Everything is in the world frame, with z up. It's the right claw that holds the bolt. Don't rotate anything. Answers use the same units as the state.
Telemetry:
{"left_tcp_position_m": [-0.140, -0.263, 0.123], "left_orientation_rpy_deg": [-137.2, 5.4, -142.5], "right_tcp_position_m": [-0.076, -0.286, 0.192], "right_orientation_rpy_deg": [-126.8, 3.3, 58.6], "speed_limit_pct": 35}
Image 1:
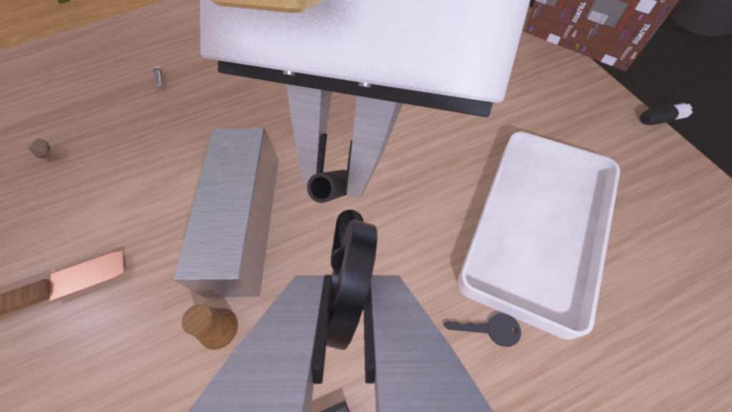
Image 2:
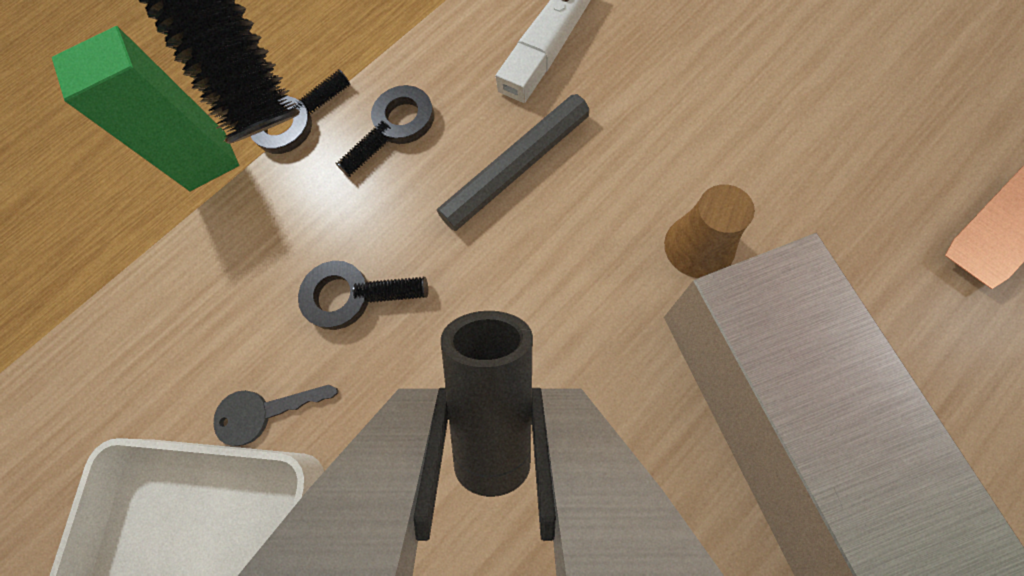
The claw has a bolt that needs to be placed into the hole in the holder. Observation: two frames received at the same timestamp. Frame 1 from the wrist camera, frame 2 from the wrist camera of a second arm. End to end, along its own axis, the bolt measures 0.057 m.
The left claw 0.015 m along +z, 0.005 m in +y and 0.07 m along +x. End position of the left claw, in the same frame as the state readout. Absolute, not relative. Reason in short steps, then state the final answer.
Now at [-0.140, -0.263, 0.123]
Move by [0.070, 0.005, 0.015]
x: -0.140 + 0.070 = -0.070
y: -0.263 + 0.005 = -0.258
z: 0.123 + 0.015 = 0.138
=> [-0.070, -0.258, 0.138]
